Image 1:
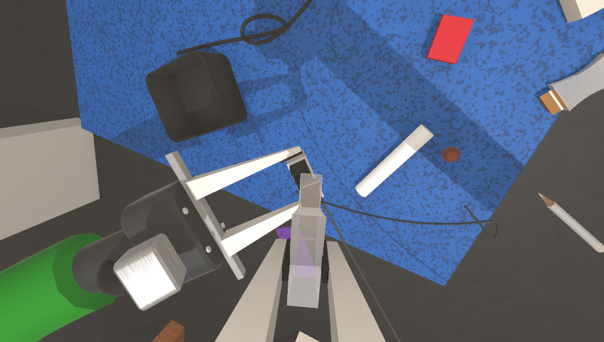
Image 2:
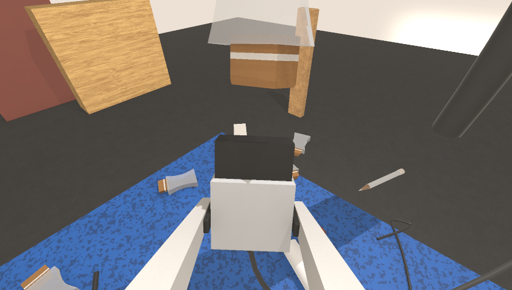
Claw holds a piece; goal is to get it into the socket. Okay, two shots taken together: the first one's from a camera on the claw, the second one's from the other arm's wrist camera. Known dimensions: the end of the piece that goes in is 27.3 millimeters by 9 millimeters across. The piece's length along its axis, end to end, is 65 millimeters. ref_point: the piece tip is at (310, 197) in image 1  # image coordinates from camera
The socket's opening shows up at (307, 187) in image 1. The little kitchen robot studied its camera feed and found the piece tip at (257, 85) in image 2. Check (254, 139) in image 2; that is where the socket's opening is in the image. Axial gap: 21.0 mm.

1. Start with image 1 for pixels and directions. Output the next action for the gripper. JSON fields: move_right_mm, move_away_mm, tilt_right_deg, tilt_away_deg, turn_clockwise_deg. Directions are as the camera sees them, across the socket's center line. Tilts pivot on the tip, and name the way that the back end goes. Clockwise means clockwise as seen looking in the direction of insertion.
{"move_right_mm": -0.1, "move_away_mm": -0.1, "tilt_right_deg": 7, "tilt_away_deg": -1, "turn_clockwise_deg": -28}
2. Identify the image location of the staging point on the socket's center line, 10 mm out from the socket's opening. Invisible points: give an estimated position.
(308, 191)
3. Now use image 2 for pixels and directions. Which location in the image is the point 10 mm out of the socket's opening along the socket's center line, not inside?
(256, 114)
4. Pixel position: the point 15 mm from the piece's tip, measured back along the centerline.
(259, 42)
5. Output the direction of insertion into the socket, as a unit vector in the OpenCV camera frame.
[-0.04, 0.97, 0.26]
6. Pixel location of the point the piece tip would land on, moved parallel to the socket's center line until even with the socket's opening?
(255, 139)
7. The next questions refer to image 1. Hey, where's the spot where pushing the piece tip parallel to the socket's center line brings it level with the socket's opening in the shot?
(307, 187)
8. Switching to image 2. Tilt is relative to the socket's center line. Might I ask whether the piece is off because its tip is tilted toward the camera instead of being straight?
No
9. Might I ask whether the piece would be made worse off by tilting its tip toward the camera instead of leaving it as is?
No
